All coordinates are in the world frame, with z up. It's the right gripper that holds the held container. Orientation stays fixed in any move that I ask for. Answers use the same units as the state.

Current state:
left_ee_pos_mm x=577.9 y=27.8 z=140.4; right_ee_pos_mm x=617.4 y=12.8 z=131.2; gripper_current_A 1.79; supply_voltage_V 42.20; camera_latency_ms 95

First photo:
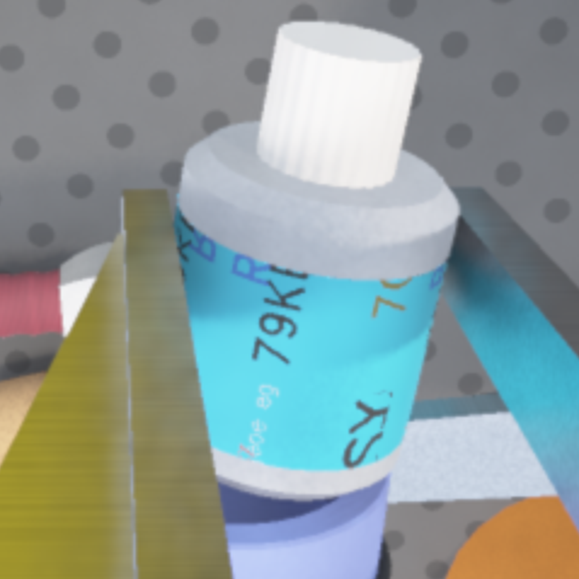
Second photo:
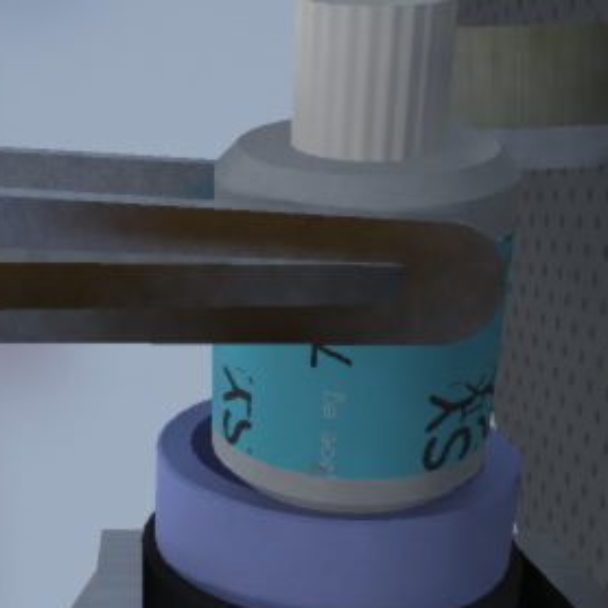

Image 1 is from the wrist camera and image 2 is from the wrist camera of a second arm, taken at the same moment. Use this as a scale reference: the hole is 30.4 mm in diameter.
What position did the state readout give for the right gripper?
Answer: x=617.4 y=12.8 z=131.2
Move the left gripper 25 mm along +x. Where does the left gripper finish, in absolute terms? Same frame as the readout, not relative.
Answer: x=602.9 y=27.8 z=140.4
